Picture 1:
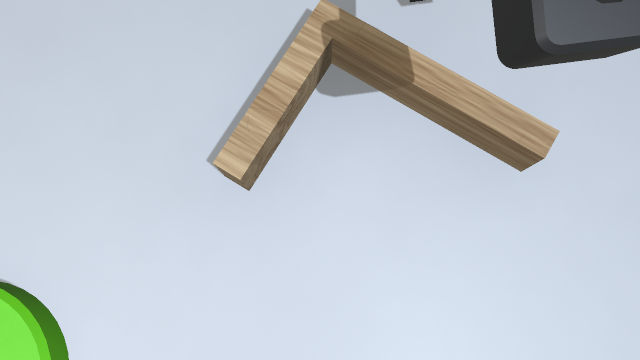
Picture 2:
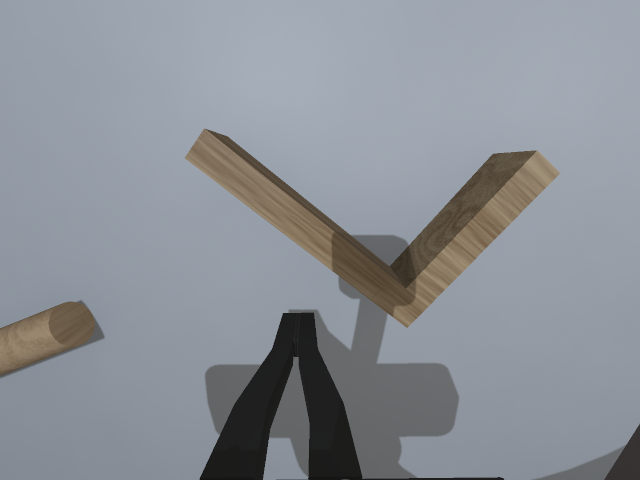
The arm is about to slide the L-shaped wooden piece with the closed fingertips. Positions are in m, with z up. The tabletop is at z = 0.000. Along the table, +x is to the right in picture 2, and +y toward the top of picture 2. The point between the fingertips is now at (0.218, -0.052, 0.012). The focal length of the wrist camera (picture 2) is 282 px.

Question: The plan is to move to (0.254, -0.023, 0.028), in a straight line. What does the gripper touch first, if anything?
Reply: The L-shaped wooden piece
